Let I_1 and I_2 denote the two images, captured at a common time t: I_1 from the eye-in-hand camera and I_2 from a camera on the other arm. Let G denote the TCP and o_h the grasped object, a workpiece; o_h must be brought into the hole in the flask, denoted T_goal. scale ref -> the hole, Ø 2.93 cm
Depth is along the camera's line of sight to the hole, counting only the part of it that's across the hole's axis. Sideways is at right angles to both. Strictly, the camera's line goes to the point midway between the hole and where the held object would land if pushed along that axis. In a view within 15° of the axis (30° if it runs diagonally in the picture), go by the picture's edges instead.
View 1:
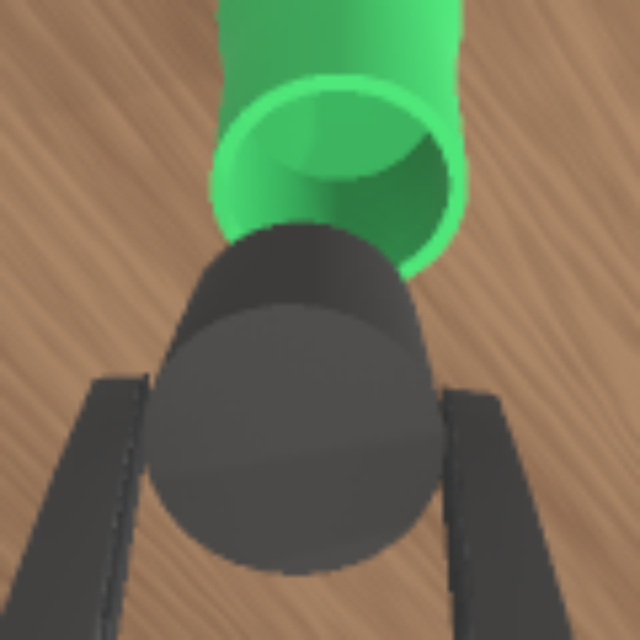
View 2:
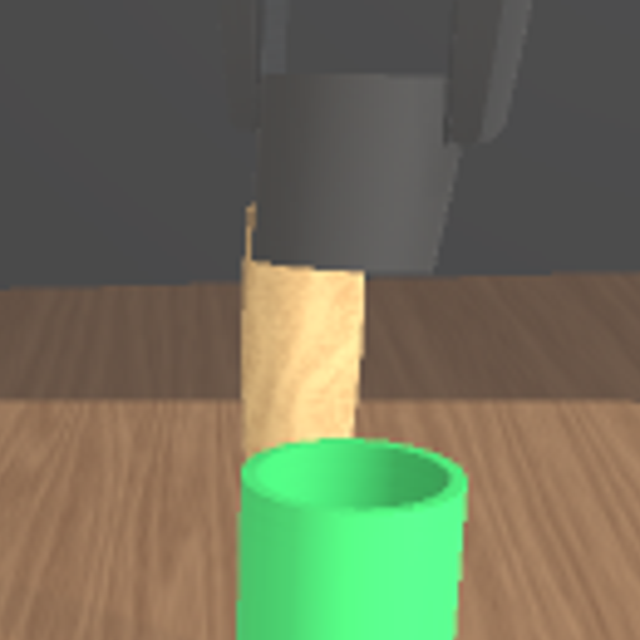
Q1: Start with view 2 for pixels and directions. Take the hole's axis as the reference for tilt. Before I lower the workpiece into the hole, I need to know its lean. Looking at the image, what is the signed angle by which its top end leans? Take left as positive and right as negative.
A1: -4.5°
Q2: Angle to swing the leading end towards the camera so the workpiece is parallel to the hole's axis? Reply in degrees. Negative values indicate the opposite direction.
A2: -9.9
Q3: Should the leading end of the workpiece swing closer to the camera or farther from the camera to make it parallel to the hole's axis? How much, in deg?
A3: Farther, 9.9 deg
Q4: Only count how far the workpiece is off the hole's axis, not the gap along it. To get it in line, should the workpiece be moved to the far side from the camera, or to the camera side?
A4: To the camera side, 2.8 mm.
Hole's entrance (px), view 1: (338, 189)
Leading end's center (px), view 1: (301, 329)
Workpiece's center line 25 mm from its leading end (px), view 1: (293, 428)
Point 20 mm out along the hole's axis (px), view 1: (338, 271)
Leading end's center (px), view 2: (340, 265)
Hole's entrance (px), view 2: (351, 474)
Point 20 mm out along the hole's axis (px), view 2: (357, 356)
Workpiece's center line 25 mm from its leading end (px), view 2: (362, 101)
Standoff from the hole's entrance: 34.1 mm
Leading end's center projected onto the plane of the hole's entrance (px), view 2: (330, 467)
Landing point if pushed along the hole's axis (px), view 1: (306, 183)
